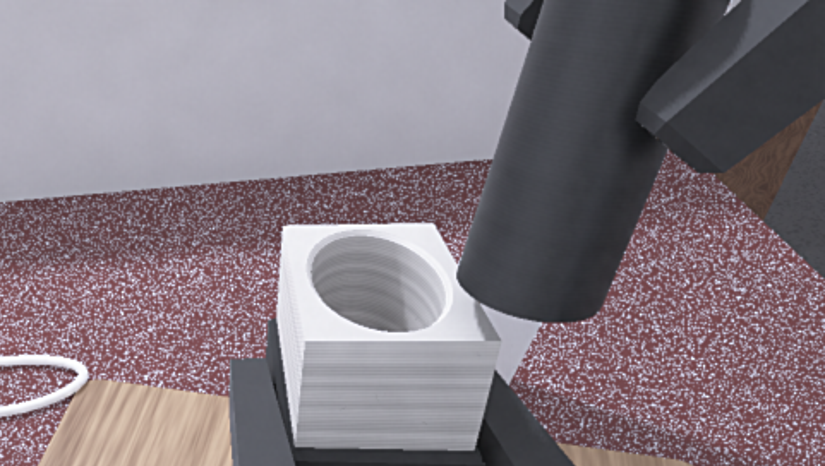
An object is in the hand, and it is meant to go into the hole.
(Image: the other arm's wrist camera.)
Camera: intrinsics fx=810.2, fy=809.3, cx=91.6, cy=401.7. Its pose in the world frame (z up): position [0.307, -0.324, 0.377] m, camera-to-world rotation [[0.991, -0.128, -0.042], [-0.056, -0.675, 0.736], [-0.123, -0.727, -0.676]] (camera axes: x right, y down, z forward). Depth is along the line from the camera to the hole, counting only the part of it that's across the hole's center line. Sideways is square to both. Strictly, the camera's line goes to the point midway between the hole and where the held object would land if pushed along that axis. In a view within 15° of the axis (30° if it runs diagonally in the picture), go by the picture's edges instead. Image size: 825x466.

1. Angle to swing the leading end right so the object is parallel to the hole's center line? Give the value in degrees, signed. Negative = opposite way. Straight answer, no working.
6
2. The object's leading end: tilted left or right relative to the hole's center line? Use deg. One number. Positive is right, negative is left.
-6
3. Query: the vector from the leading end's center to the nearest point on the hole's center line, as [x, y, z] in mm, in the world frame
[-16.8, 14.2, -1.0]
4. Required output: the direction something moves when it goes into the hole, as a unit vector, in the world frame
[-0.06, -0.15, -0.99]
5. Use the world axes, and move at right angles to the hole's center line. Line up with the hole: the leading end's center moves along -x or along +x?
-x
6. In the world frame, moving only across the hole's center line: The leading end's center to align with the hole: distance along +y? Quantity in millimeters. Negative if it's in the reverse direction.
14.2
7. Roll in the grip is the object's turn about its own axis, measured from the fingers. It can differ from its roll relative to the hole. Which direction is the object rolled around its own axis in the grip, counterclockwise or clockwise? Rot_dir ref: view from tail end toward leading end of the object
Clockwise
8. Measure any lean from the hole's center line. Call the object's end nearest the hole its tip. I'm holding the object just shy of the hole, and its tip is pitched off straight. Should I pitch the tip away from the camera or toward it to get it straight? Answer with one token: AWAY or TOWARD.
AWAY
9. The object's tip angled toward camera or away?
toward
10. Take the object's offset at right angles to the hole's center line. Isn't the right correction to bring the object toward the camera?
No
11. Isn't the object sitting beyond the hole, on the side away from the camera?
No
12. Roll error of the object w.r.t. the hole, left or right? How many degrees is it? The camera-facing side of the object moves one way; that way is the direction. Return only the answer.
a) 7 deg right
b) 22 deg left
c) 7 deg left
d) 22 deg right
b
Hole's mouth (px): (376, 275)
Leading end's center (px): (527, 284)
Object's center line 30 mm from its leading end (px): (609, 61)
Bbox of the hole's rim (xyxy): [311, 231, 447, 328]
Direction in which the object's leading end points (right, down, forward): [-0.10, 0.88, 0.46]
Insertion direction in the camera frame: [0.07, 0.82, 0.56]
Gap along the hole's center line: 3.9 mm
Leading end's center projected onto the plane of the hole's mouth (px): (521, 307)
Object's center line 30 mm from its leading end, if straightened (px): (585, 65)
